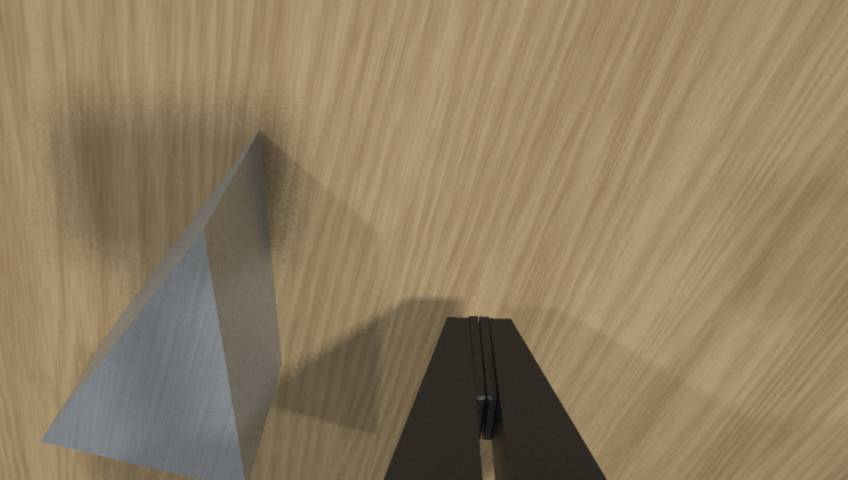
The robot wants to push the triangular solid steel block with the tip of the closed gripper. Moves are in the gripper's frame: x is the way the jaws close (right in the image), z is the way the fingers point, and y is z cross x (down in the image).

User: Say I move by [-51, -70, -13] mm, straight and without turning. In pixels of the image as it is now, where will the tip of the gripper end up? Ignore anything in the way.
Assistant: [181, 41]

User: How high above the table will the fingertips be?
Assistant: 36 mm

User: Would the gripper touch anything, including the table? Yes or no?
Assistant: No
